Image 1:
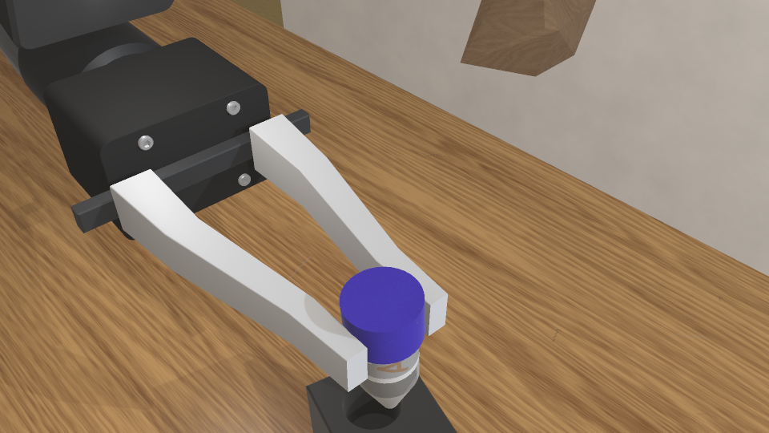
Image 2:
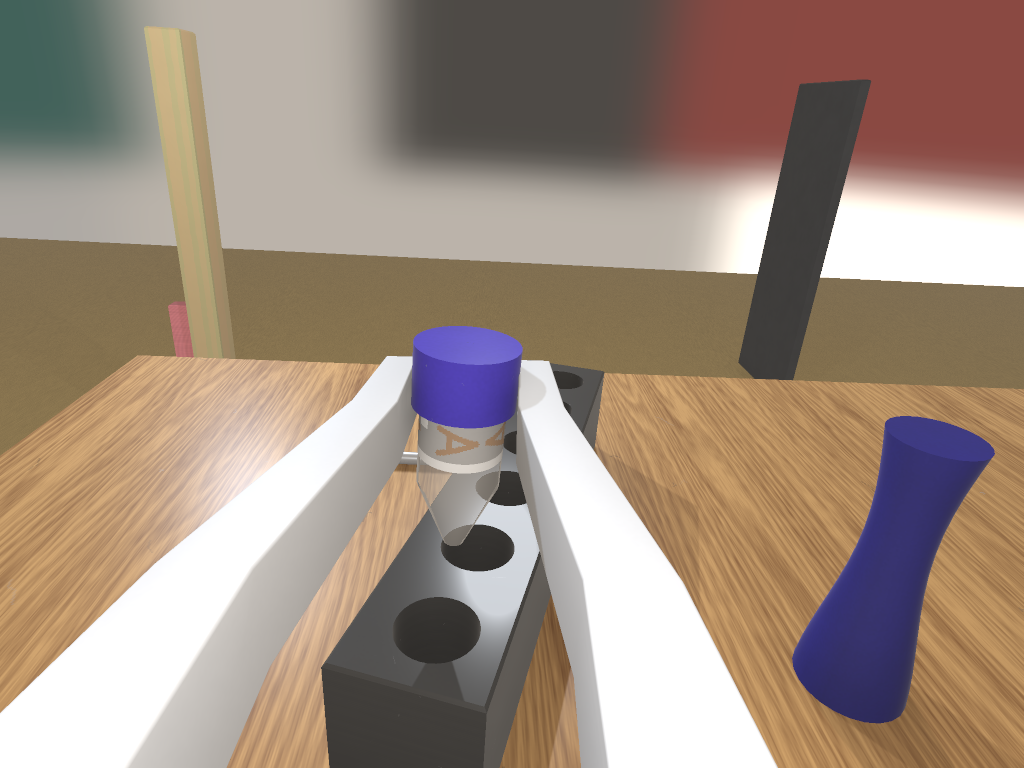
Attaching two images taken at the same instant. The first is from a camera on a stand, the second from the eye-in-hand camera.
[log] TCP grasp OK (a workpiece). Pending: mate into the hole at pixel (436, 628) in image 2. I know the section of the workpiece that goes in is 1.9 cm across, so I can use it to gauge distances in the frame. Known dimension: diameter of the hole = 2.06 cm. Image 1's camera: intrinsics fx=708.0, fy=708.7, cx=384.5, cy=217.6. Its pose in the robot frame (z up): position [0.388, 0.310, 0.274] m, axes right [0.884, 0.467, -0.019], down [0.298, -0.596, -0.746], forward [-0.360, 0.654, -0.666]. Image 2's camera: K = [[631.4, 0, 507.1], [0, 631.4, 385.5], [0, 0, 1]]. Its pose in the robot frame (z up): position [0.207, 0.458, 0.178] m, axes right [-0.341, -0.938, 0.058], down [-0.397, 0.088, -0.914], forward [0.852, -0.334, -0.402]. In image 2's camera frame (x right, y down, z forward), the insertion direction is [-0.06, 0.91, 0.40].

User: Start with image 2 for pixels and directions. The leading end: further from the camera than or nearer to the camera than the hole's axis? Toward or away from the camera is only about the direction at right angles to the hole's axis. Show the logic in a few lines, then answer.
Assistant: Image 2: leading end at (453, 539), hole at (436, 628)
Image 1: leading end at (390, 402), hole at (372, 402)
Let g be the gap along the axis, d the offset away from image 2's camera, and s the offset to the right in image 2
s ≈ 3.4 mm
In image 2 it looks 19.8 mm out along the axis: 0.71 g + 0.71 d - 0.01 s = 19.8
In image 1 it looks -0.1 mm out along the axis: 0.55 g - 0.61 d - 0.57 s = -0.1
Solving: g = 16.3 mm, d = 11.7 mm
Answer: further
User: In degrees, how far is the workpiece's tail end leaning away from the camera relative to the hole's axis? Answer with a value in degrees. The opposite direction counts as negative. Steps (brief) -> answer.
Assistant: If it were straight, the workpiece would be seen about 52° from end-on
It's seen about 52° from end-on
Its tail end leans 52 - 52 = 0°
Answer: 0
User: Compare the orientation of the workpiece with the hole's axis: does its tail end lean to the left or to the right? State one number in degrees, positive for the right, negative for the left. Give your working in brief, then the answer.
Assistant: Leading end at (453, 539)
50 mm back along its center line: (468, 345)
If it were straight, that would be at (459, 344)
The difference has a component of 9.3 px to the right
At about 4.8 px/mm, that's 9.3 / 4.8 = 1.9 mm
Its tail end leans asin(1.9 / 50) = 2° that way, so its leading end points to the left
Answer: 2
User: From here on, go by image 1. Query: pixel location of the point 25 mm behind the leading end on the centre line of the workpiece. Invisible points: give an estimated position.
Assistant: (386, 354)
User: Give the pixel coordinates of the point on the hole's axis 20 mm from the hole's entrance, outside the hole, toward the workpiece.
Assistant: (370, 367)
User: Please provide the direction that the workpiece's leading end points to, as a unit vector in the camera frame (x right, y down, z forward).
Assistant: [0.05, 0.73, 0.68]
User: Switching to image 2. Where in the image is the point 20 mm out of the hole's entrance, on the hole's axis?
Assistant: (438, 559)
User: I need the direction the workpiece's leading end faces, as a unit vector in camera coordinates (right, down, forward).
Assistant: [-0.10, 0.91, 0.40]
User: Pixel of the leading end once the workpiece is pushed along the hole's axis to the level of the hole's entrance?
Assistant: (451, 592)
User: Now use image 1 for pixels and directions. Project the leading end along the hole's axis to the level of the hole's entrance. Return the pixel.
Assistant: (390, 430)
